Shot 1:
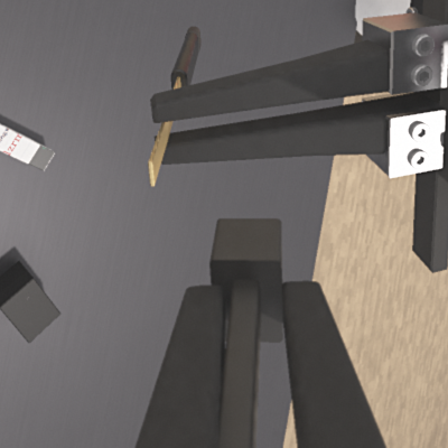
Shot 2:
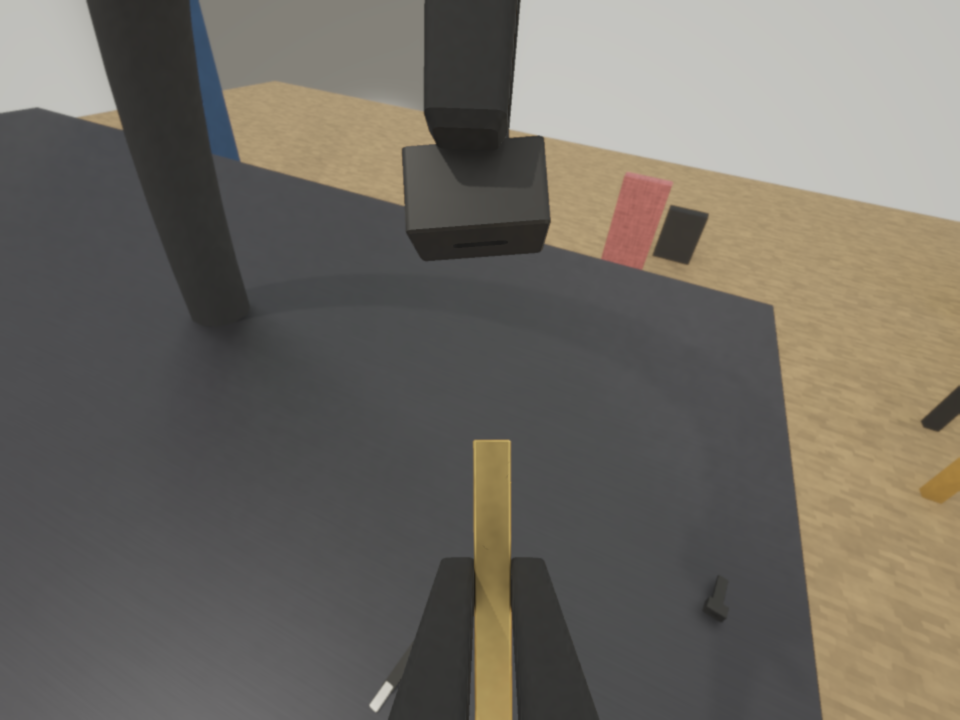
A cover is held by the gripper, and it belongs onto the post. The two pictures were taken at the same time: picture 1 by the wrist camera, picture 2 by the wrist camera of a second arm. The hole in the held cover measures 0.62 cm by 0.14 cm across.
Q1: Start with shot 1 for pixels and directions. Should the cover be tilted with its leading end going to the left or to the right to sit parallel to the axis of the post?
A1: Left
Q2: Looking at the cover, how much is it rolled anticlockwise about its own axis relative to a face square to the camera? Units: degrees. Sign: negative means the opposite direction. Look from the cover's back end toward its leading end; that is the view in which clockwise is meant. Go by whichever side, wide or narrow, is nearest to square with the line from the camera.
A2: 5
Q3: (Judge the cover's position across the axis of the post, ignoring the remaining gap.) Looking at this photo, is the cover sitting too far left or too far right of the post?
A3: It's sitting too far right.
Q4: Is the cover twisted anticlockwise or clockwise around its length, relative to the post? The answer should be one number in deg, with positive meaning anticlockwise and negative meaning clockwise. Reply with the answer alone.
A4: -1
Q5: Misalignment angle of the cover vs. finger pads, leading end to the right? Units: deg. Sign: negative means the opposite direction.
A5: 4
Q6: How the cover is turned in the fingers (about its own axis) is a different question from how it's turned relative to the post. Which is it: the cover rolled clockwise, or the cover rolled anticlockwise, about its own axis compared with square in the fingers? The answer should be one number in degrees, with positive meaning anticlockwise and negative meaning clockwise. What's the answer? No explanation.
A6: 0
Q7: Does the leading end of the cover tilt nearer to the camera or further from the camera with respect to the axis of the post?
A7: Nearer
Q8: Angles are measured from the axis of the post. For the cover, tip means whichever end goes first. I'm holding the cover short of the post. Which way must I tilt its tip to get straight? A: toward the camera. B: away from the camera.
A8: B
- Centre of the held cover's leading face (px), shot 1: (250, 256)
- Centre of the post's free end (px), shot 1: (151, 174)
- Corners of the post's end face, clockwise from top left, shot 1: (147, 162), (152, 162), (154, 186), (150, 187)
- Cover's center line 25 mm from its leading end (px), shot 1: (238, 420)
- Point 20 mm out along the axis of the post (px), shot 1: (131, 236)
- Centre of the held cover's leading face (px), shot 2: (480, 244)
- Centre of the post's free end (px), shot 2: (491, 440)
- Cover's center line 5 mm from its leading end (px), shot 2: (477, 200)
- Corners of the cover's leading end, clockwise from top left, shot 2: (404, 233), (552, 221), (542, 253), (421, 262)
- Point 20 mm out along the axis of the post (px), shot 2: (491, 309)
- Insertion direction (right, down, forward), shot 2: [0.01, 1.00, 0.01]
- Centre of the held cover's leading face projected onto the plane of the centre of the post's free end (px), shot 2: (481, 472)
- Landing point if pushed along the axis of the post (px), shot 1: (246, 174)
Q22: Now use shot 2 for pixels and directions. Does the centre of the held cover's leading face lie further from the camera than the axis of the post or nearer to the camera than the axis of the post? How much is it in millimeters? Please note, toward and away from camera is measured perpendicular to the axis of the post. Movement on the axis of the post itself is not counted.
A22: Nearer, 19 mm
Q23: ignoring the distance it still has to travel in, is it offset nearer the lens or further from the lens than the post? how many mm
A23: nearer the lens, 19 mm
